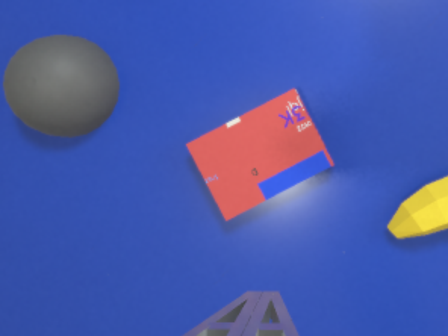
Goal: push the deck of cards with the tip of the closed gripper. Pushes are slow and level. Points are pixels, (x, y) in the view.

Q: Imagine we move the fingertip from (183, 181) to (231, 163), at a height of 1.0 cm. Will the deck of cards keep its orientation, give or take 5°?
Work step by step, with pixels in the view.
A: In the view, it goes mostly right.
The center of mass is at (262, 153).
The push's line passes through the center of mass.
Pushing right, through the center of mass, slides it with almost no turn.
Answer: Yes
